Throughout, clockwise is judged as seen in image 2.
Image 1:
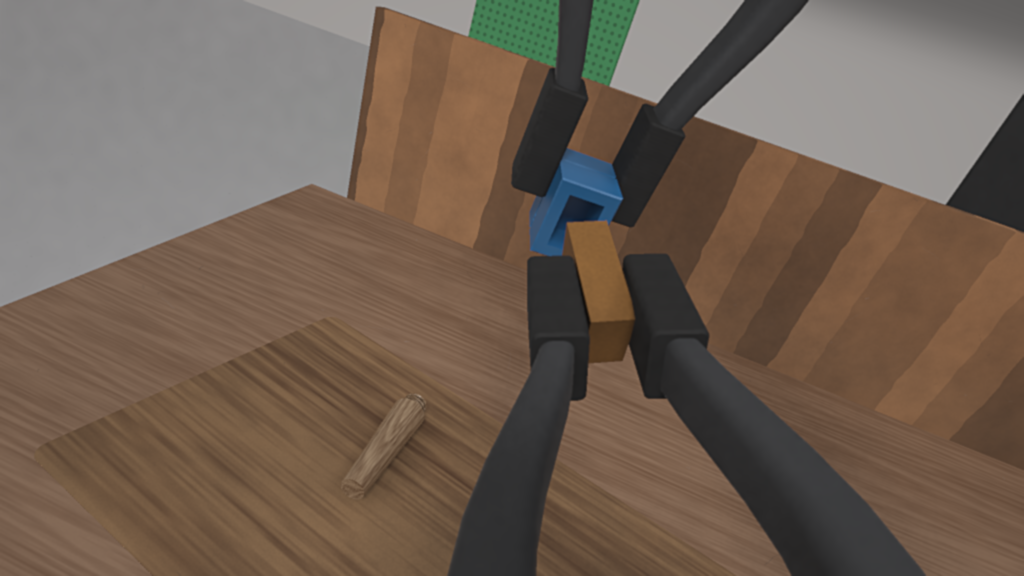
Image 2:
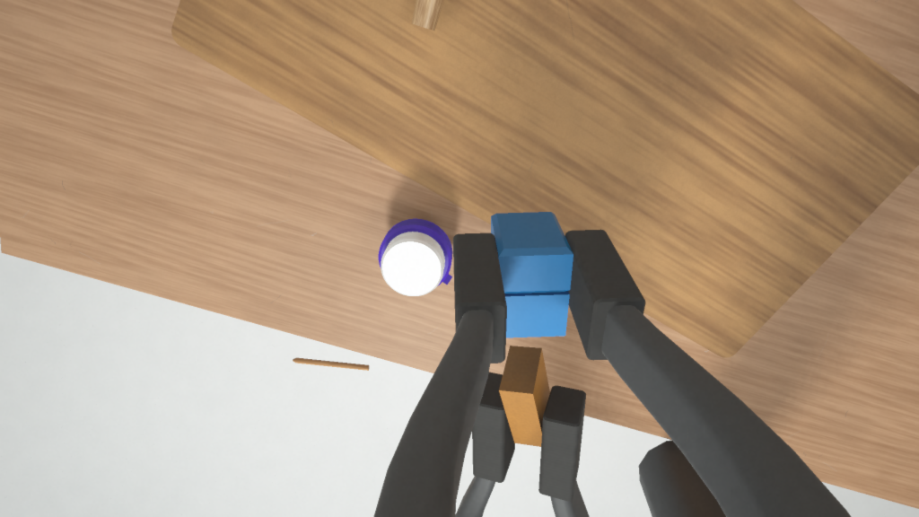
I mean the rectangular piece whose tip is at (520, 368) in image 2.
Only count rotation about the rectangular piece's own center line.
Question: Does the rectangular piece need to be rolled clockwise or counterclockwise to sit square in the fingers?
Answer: clockwise
